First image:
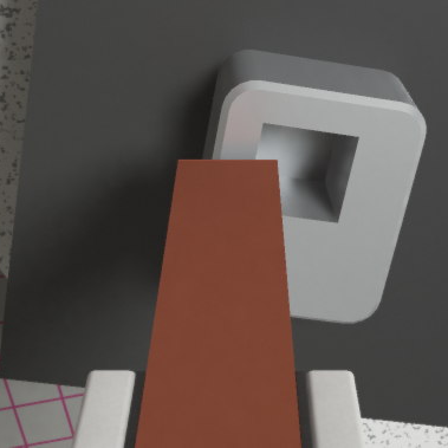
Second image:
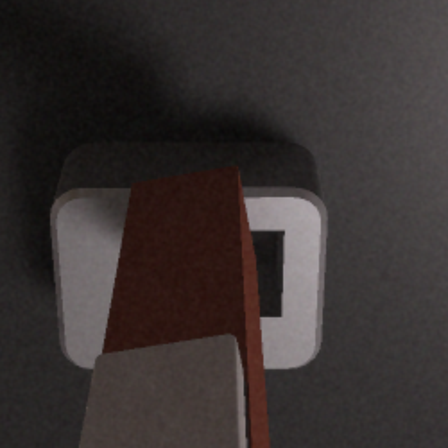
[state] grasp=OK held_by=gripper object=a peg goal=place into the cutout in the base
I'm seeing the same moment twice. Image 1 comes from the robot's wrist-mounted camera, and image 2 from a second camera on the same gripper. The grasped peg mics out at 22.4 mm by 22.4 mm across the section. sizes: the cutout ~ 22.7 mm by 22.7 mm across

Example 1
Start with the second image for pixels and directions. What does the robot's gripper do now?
Tilt the peg's back end 3.7 degrees away from the camera, pivoting on its tip. Twist it 10.4 degrees clockwise, as seen from its back end. Move the peg 8.1 mm right and 16.2 mm away from the camera. Then slide it straight in.
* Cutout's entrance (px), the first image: x=301, y=174
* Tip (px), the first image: x=228, y=204
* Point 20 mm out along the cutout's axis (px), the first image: x=312, y=213
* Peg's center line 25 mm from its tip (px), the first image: x=226, y=258
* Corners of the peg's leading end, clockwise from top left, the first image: x=178, y=159, x=277, y=159, x=276, y=247, x=180, y=247
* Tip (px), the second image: x=194, y=221
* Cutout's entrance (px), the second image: x=232, y=274
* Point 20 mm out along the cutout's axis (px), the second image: x=233, y=327
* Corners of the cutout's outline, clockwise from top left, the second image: x=180, y=230, x=284, y=230, x=281, y=317, x=182, y=317
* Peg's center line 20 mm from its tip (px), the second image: x=193, y=267
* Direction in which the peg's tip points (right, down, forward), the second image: [0.00, -0.37, 0.93]
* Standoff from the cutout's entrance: 4.5 mm
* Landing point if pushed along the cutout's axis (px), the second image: x=195, y=211
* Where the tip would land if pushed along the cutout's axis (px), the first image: x=227, y=195
